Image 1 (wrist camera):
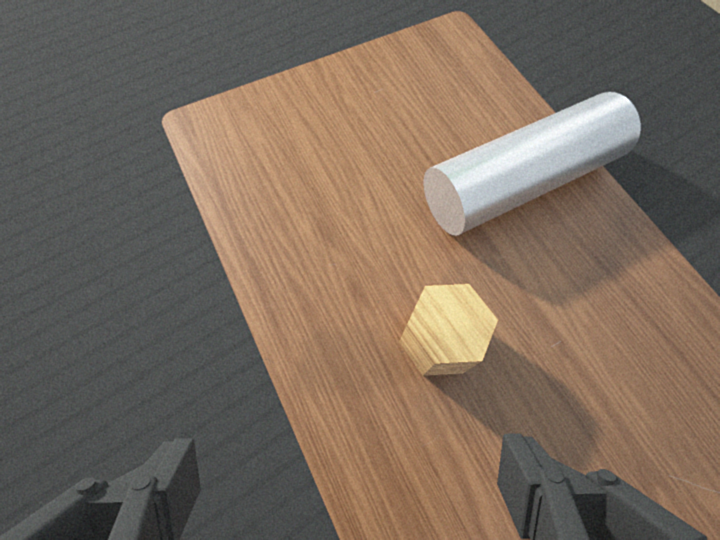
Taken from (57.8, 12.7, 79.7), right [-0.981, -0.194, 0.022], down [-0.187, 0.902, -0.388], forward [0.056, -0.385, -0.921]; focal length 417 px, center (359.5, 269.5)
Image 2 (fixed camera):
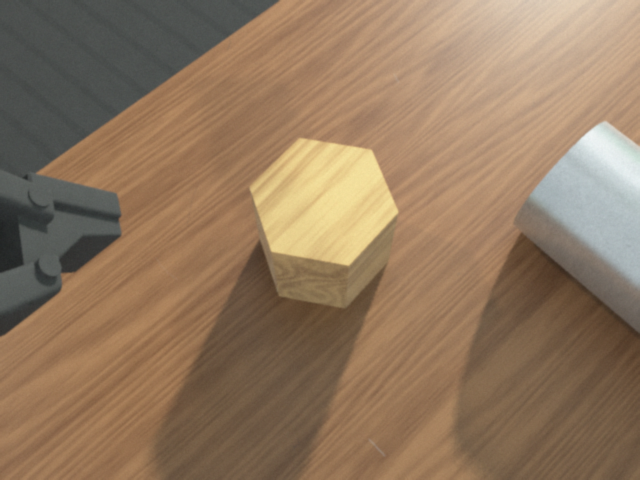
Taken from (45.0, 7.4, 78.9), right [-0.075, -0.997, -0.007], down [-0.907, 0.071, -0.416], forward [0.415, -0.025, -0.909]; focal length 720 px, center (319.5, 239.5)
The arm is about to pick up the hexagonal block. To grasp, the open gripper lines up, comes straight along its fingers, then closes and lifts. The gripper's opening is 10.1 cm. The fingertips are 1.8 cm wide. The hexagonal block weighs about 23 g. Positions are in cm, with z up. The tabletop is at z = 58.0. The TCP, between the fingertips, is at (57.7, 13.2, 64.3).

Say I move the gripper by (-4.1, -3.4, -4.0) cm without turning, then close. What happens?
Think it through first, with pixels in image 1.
Open fingertips: (343, 397) and (566, 395)
Their height above the table: 2.3 cm
Way in: clear.
Between the pads: nothing. They close 0.9 cm short of it.
Answer: The fingers miss it, and close on air.
